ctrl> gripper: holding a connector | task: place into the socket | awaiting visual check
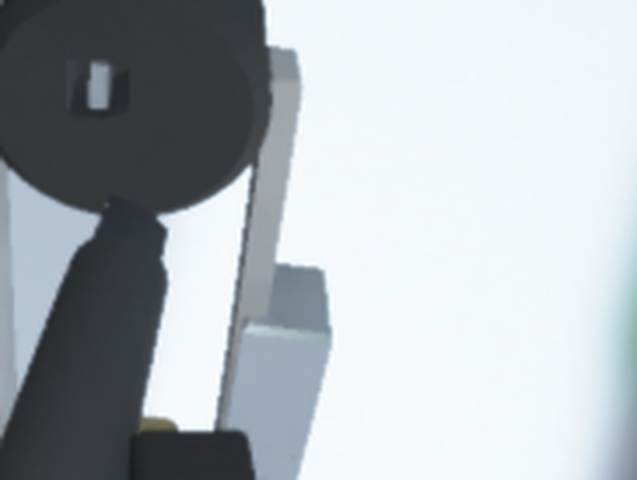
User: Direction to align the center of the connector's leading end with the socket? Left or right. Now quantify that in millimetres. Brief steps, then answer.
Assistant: Tip at x=128, y=235, socket at x=98, y=90
Gap along the axis ≈ 26.3 mm
Pushed straight in, it lands at x=144, y=115
Its miss has a component of 50.2 px right
Scale that way ≈ 7.9 px/mm
Offset = 50.2 / 7.9 = 6.4 mm
=> left, 6.4 mm
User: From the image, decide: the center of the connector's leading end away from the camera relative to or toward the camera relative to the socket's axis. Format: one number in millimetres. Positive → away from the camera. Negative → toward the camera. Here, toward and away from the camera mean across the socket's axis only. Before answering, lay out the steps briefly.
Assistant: Tip at x=128, y=235, socket at x=98, y=90
Gap along the axis ≈ 26.3 mm
Pushed straight in, it lands at x=144, y=115
Its miss has a component of 16.9 px away from the camera
Scale that way ≈ 6.58 px/mm
Offset = 16.9 / 6.58 = 2.6 mm
=> 2.6
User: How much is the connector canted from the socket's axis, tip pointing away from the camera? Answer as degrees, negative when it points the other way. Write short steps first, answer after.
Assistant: Tip at x=128, y=235
30 mm back along its center line: x=82, y=390
If it were straight, that would be at x=100, y=442
The difference has a component of 43.1 px toward the camera
At about 7.71 px/mm, that's 43.1 / 7.71 = 5.6 mm
Its back end leans asin(5.6 / 30) = 11° that way, so its tip points away from the camera
=> 11
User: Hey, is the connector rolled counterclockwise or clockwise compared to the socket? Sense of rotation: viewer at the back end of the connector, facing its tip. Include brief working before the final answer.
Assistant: Across its tip, its midline runs from x=97, y=223 to x=159, y=249
Matched to the socket, that would run from x=95, y=232 to x=162, y=239
So it's rolled about 18° clockwise
=> clockwise
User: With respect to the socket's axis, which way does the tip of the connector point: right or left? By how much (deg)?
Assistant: right, 4 degrees
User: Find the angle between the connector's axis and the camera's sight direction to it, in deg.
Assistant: 27 degrees
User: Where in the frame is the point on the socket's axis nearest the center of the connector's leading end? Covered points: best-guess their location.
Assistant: x=73, y=207
